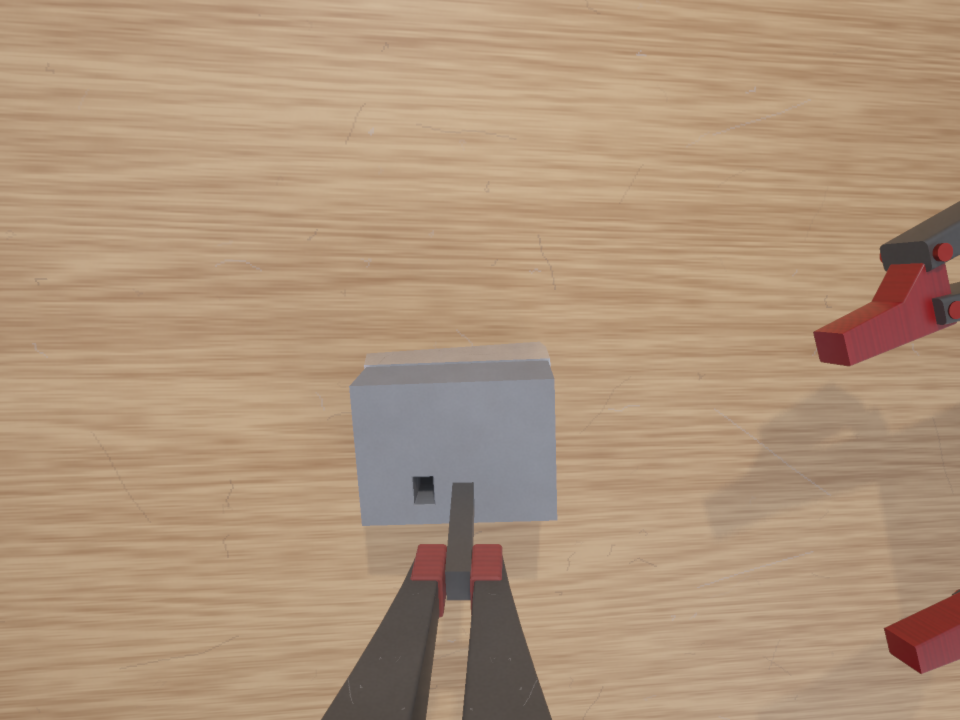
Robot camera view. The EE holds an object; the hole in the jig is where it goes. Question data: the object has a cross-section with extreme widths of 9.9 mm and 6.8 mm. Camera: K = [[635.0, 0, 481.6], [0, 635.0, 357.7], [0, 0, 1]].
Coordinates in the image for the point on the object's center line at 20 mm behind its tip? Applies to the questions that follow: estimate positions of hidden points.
(461, 535)
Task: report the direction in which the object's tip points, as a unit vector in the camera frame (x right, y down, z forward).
[0.01, -0.40, 0.92]
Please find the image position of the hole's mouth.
(423, 490)
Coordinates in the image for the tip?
(463, 495)
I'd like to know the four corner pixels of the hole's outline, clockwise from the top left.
(412, 477), (433, 476), (434, 504), (414, 504)
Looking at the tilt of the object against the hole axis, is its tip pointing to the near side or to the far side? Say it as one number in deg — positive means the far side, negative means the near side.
-11
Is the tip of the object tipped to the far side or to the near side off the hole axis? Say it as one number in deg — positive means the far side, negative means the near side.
-11
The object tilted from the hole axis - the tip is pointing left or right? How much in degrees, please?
3° left
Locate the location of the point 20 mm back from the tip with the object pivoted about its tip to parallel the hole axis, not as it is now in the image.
(459, 524)
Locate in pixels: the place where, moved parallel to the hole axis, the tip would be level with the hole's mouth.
(465, 481)
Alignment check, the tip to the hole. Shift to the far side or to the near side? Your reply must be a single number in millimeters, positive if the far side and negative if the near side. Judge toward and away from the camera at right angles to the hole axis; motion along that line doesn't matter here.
6.3
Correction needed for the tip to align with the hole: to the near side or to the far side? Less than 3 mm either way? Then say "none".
far side
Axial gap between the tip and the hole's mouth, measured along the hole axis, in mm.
10.8 mm
